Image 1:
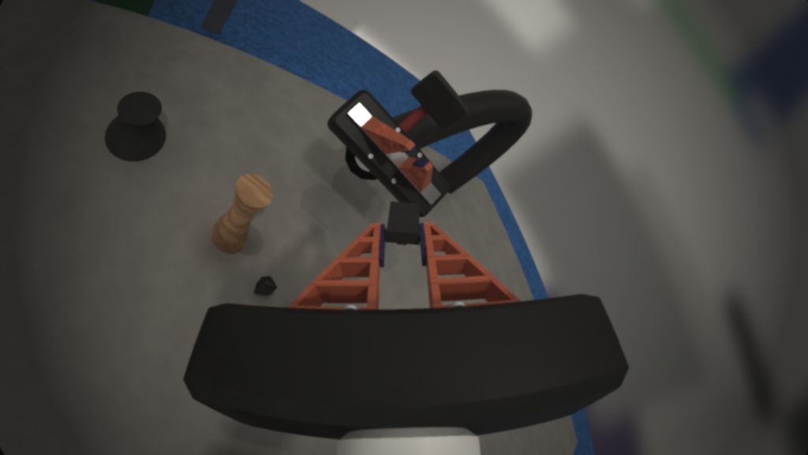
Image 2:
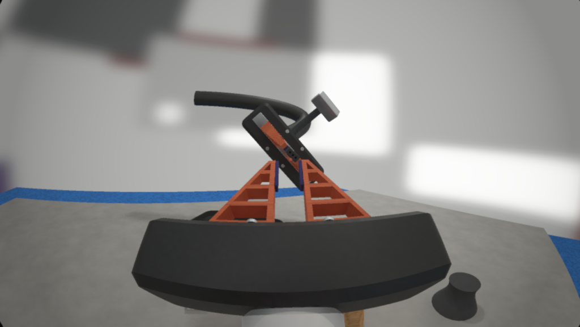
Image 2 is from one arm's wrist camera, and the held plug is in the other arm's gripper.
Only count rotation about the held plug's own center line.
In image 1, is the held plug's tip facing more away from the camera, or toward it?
away
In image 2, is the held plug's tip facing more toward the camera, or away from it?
toward
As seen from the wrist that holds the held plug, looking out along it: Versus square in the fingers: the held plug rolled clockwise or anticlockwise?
clockwise
